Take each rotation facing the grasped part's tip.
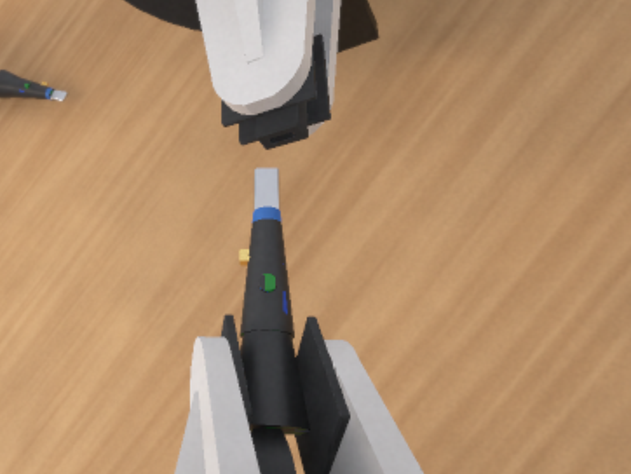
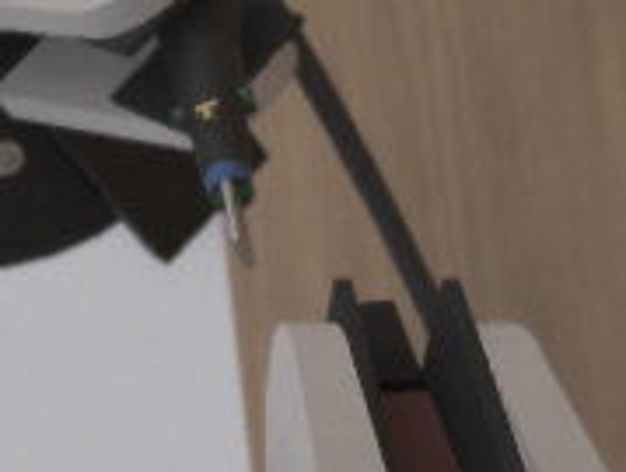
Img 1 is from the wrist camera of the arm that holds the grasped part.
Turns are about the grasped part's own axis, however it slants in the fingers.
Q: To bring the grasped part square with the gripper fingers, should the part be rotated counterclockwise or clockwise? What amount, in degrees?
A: 11.5 deg counterclockwise
